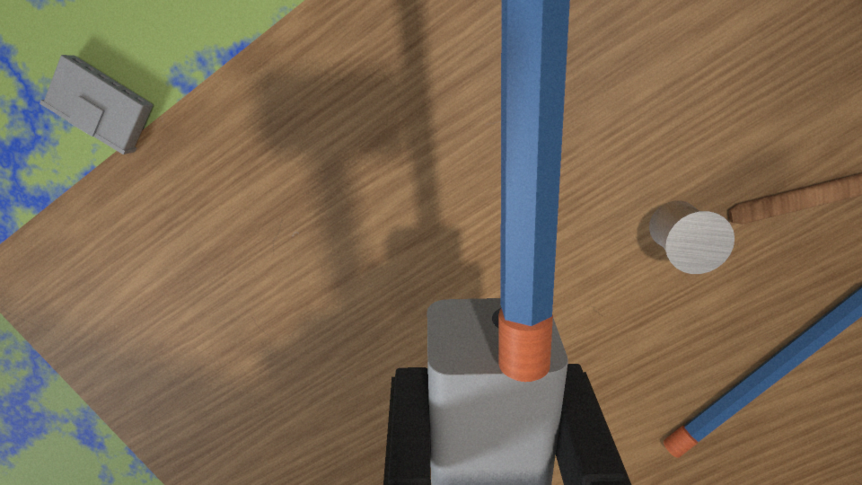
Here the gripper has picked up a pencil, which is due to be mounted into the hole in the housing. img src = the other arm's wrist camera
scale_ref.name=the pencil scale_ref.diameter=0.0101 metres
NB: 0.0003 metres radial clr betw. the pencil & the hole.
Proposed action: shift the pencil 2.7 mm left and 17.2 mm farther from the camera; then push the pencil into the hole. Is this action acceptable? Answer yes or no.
No. Swing the pencil's back end 2° right, pivoting on its leading end. Then make that move, and push it straight in.
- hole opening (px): (515, 319)
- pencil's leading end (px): (524, 368)
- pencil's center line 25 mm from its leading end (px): (527, 259)
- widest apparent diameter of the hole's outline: 47 px
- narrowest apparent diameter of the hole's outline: 28 px
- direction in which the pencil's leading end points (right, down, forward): [0.06, 0.89, 0.45]
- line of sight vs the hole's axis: 54°
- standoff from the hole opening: 0.9 mm
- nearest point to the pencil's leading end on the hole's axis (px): (515, 316)
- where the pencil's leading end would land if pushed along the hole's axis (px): (523, 371)
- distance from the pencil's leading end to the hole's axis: 17.4 mm
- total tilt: 3°
